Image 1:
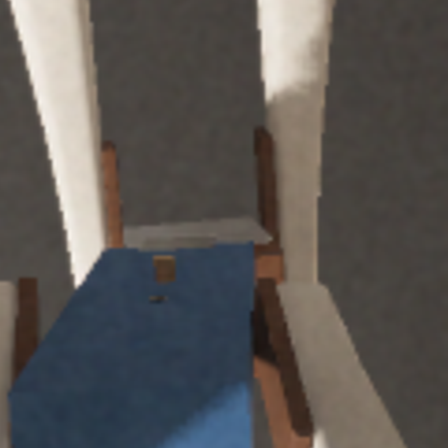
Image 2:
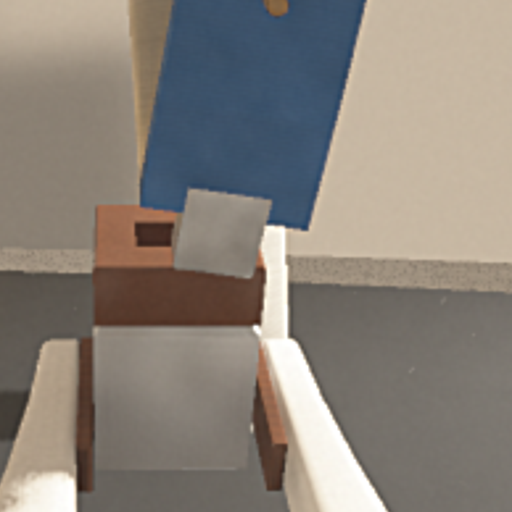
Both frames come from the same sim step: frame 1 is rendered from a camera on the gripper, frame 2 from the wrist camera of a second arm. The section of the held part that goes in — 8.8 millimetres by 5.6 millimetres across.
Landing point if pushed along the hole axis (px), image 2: (210, 269)
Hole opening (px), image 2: (176, 234)
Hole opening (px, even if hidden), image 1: (212, 320)
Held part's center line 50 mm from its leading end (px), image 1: (153, 348)
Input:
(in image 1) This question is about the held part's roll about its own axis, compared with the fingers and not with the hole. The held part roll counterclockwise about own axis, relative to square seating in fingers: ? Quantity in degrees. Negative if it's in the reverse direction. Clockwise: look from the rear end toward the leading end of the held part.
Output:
4
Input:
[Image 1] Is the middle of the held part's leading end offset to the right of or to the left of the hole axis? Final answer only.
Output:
Left
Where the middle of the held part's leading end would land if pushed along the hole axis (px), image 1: (181, 257)
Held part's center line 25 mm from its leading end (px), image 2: (257, 48)
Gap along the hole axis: 1.2 mm
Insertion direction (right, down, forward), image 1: [-0.03, -0.18, 0.98]
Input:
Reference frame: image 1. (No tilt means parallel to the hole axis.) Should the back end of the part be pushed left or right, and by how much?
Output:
Right, 8°
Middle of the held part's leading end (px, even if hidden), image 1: (182, 259)
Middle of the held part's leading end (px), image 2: (210, 260)
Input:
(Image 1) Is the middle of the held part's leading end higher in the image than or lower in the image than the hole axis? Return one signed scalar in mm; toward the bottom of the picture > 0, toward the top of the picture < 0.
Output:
-8.3
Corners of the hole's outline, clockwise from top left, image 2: (134, 221), (214, 221), (220, 247), (135, 246)
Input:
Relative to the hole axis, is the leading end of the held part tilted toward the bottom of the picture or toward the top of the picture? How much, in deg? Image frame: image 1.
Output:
Down, 1°
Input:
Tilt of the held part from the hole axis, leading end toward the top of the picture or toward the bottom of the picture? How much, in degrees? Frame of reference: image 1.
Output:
Down, 1°
